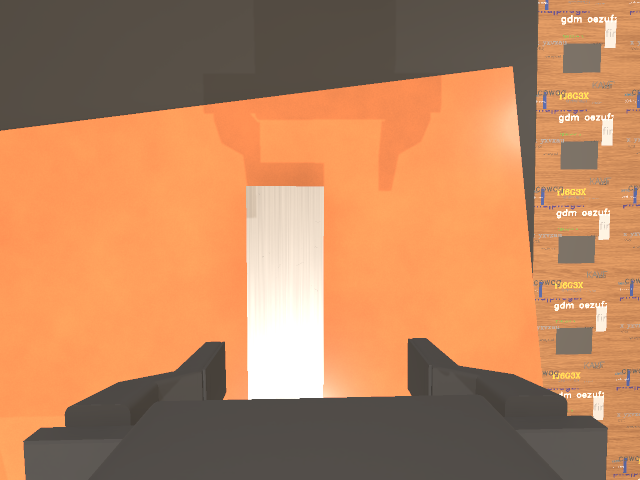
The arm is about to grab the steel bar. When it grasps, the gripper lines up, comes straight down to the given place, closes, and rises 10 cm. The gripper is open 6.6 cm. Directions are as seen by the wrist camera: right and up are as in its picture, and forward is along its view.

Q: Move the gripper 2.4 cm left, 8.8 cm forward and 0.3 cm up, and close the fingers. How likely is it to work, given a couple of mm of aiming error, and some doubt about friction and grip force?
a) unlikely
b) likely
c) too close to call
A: b

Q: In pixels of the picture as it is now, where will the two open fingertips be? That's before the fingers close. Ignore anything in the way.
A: [223, 311] and [332, 309]
